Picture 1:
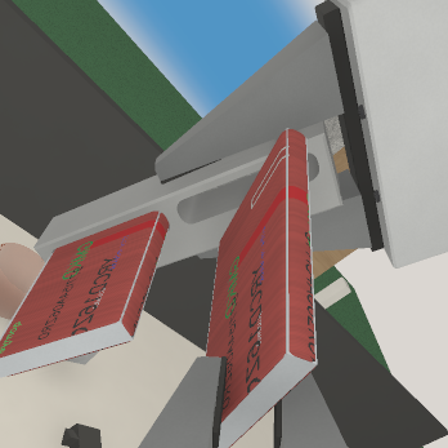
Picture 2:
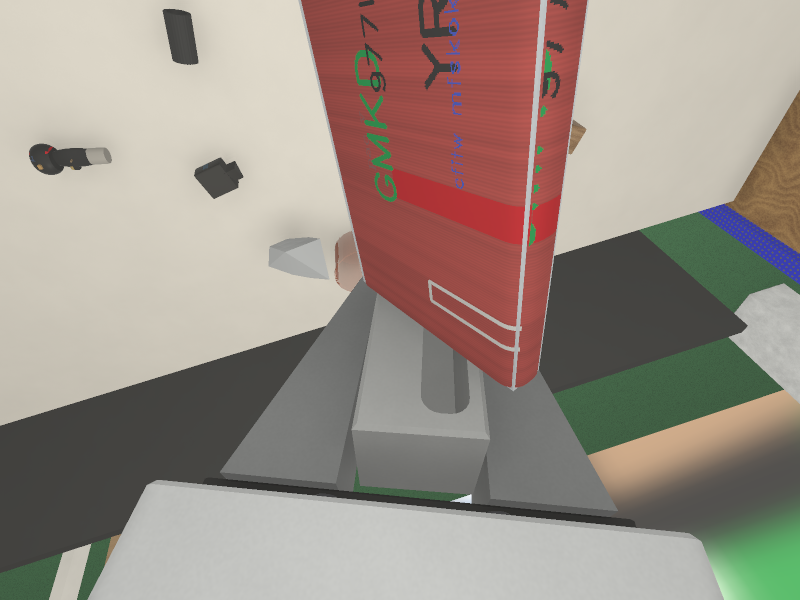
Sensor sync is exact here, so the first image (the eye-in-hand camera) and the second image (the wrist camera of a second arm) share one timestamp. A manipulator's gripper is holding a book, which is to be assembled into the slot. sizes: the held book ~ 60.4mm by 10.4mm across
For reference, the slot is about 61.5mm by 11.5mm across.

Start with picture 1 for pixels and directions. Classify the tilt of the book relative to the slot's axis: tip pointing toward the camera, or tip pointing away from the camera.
toward
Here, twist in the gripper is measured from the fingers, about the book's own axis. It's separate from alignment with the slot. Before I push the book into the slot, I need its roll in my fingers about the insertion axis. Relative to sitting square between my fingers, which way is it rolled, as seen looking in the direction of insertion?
Clockwise
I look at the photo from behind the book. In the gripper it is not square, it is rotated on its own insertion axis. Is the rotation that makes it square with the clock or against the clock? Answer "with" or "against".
against
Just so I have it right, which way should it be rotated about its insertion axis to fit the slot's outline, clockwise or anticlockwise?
Clockwise
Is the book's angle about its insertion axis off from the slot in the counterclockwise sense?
Yes.
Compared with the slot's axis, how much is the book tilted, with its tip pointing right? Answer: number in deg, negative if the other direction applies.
-1
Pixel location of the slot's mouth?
[245, 190]
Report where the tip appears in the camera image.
[258, 197]
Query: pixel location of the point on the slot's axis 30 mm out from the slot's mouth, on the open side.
[240, 227]
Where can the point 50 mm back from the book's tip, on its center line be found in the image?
[253, 283]
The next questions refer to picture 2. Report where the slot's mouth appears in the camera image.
[443, 319]
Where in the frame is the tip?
[436, 318]
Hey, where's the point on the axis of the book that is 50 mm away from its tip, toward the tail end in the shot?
[417, 118]
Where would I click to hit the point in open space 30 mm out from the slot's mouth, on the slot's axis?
[454, 227]
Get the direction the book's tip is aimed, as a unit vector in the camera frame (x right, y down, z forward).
[0.13, 0.78, 0.61]
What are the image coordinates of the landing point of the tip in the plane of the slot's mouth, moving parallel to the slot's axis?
[435, 331]
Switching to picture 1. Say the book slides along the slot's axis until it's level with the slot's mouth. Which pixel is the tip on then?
[259, 191]
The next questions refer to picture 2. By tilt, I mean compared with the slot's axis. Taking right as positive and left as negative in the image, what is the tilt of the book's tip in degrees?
8°
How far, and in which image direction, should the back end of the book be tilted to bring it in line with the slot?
8° to the right
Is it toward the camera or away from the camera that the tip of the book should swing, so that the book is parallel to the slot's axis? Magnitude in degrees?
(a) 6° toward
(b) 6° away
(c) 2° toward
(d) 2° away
d
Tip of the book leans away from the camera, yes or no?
No
